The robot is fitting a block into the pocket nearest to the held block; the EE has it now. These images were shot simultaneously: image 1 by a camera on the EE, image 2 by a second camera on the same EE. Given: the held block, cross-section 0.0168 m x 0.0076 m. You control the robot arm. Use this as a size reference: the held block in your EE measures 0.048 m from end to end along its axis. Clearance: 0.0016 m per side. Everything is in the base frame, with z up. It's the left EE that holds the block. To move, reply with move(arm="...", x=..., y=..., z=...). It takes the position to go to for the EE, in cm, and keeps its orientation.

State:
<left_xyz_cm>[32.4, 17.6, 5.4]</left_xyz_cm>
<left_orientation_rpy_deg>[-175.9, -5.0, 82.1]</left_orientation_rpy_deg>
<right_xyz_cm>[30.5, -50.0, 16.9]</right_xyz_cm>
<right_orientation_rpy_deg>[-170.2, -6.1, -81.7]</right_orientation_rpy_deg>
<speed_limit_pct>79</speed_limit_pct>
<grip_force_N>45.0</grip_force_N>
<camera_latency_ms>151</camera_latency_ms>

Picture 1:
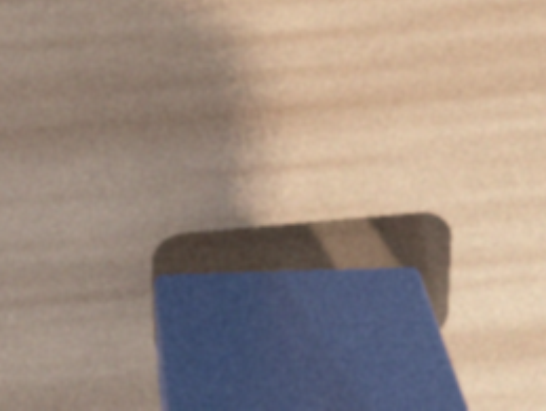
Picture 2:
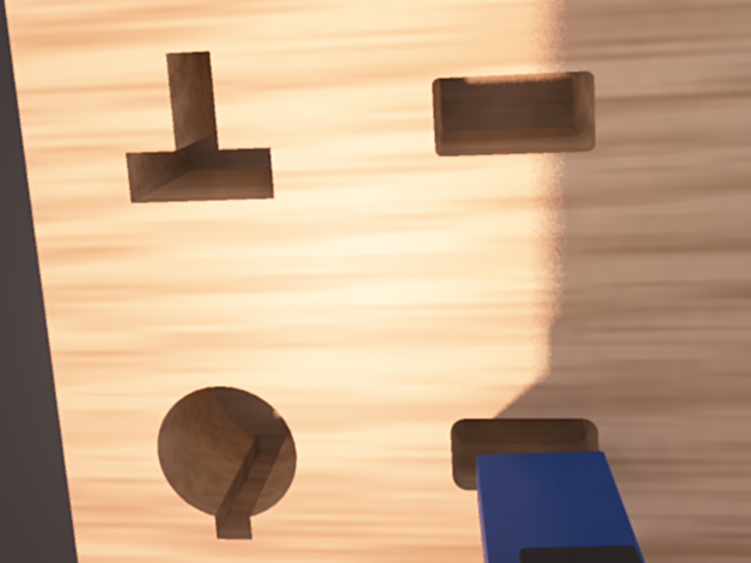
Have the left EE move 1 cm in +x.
move(arm="left", x=33.4, y=17.6, z=5.4)
